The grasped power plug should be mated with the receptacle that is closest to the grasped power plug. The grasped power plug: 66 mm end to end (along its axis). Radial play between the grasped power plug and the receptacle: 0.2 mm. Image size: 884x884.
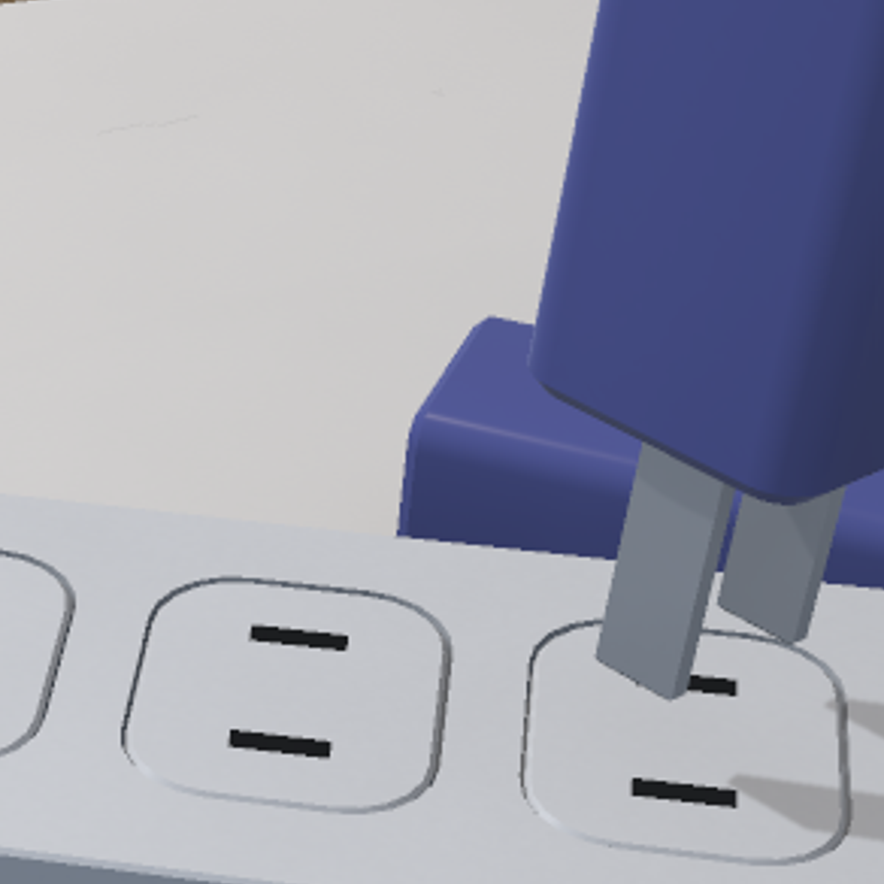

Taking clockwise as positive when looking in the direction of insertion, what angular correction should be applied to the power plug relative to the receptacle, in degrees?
-39°

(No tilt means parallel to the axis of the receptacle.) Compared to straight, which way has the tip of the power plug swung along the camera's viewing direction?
Toward the camera

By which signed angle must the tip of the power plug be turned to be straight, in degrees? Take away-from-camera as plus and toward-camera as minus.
+5°

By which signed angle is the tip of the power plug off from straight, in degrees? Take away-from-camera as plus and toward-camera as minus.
-5°

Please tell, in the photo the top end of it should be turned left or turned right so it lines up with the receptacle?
left

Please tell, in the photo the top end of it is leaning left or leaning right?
right

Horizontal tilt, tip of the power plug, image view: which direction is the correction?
Right
